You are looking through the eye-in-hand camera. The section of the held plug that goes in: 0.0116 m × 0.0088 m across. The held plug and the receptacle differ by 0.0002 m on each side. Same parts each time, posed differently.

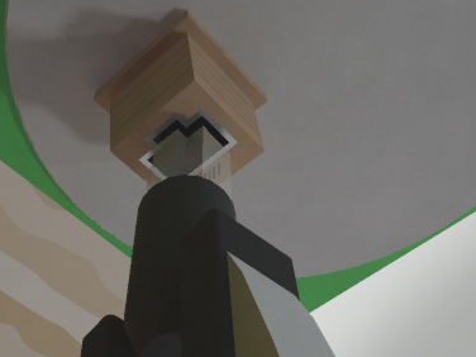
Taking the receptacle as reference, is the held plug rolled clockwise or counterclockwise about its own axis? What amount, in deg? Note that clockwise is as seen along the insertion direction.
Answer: 0°
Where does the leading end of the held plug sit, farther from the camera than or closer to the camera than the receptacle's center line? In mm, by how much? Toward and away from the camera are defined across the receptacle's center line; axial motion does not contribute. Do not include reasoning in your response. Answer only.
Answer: 0.0 mm
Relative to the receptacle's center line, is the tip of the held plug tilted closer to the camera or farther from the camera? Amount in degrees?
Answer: farther, 4°
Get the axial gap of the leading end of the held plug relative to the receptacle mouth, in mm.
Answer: 2.6 mm

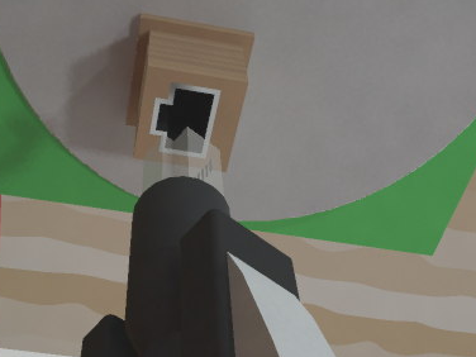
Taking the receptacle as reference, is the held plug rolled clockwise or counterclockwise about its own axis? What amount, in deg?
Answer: clockwise, 28°
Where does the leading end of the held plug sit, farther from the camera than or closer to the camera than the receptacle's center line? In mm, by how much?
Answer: closer, 1.6 mm
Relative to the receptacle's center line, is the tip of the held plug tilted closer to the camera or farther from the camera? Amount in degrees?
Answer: 0°
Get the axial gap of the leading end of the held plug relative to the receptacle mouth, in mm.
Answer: 16.9 mm

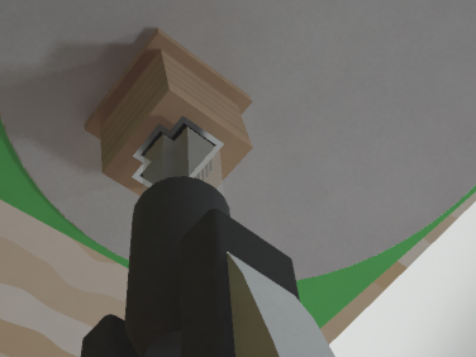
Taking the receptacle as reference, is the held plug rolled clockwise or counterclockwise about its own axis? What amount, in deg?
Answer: 0°
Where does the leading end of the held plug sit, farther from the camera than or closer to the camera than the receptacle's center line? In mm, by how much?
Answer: closer, 1.5 mm
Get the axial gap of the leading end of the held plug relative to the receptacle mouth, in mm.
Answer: 3.5 mm

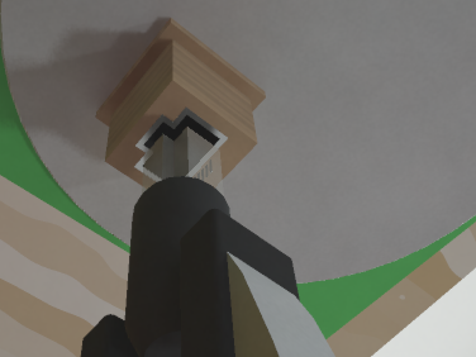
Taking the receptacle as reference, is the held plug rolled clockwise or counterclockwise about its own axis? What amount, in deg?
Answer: 0°
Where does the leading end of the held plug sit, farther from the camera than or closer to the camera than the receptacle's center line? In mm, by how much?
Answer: 0.0 mm
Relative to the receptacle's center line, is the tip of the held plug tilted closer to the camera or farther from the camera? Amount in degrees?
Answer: 0°
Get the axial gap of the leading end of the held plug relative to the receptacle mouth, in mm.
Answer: 3.3 mm

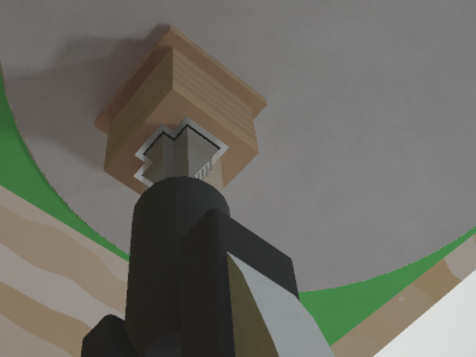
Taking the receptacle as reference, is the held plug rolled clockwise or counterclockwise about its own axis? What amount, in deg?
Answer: 0°
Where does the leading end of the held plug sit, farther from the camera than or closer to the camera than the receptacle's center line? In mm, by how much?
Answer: 0.0 mm
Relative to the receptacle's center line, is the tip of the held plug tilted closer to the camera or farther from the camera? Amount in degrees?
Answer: 0°
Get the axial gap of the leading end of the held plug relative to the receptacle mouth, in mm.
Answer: 0.3 mm

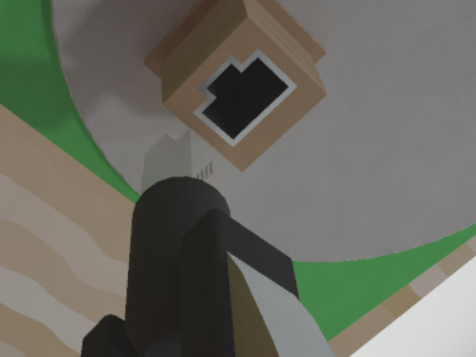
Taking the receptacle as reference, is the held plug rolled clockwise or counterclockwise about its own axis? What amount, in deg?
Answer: counterclockwise, 1°
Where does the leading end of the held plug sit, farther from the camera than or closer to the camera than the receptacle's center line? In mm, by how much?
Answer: farther, 8.9 mm
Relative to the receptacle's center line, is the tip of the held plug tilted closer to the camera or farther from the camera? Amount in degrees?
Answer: closer, 1°
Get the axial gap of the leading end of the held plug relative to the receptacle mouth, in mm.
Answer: 0.4 mm
